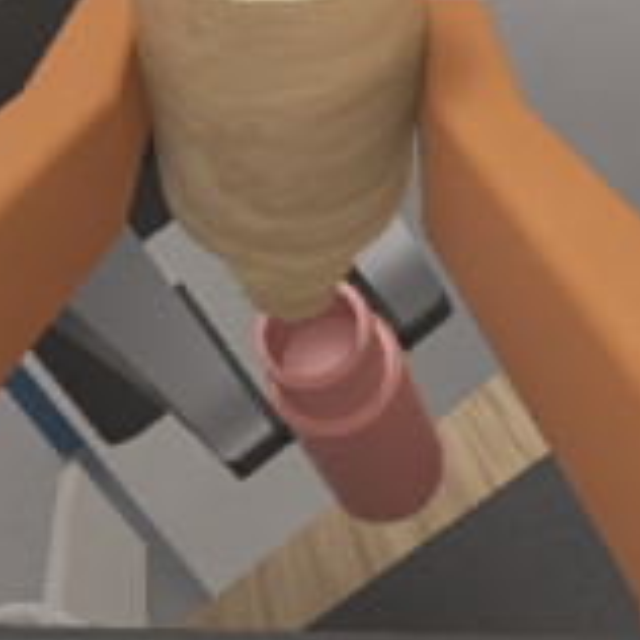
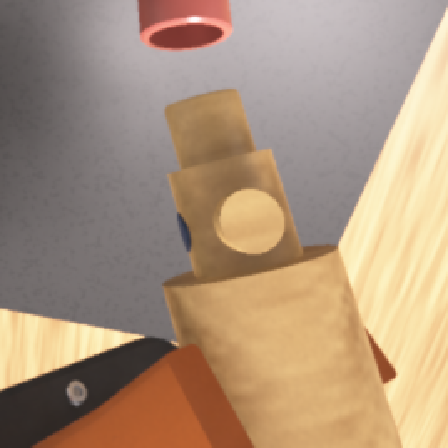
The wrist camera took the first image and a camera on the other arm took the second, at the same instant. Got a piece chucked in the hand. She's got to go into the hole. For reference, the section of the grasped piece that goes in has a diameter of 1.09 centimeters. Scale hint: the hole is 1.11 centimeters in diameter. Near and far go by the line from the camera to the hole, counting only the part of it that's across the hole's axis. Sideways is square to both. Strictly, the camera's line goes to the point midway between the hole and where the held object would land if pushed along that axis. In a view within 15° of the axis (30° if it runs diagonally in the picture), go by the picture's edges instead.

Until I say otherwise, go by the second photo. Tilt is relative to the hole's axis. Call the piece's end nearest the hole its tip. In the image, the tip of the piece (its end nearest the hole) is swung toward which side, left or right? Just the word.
left
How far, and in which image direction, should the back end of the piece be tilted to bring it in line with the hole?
10° to the left
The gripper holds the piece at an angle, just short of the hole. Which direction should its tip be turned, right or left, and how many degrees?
Right, 10 degrees
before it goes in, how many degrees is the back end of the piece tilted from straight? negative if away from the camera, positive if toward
-8°
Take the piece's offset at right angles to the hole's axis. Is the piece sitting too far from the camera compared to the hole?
No
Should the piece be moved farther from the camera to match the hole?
Yes
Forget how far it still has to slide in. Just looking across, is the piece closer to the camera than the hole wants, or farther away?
closer
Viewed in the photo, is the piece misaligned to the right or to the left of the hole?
Right
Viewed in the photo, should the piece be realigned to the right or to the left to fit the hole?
Left
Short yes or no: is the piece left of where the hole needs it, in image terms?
No
